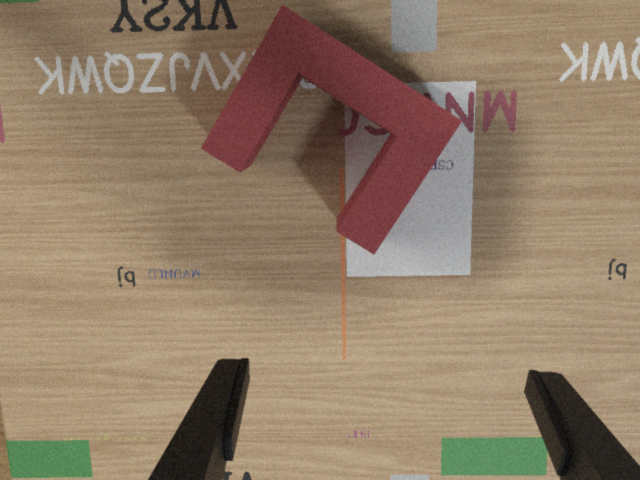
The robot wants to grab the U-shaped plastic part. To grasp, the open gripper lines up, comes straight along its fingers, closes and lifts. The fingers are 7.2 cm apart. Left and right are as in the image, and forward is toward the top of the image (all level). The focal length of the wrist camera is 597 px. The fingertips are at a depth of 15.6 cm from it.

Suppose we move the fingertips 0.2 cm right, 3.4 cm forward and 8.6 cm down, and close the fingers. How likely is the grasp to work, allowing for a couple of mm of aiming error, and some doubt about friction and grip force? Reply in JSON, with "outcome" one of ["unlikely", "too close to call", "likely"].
{"outcome": "likely"}
